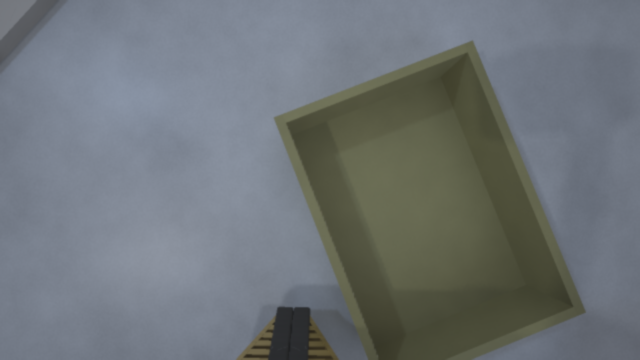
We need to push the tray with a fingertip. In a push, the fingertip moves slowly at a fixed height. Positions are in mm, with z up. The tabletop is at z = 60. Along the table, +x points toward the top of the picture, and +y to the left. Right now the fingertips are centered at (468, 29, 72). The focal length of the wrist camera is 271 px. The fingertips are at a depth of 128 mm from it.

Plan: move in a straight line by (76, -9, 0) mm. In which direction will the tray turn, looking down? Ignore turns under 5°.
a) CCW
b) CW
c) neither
b
